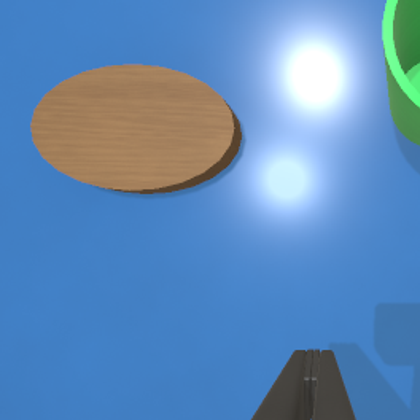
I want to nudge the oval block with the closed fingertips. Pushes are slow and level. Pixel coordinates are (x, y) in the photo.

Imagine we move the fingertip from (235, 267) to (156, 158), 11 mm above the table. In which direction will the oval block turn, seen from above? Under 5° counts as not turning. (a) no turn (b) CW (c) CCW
a

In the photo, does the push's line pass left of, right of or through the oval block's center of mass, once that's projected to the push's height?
Through it

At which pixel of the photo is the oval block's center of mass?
(140, 131)
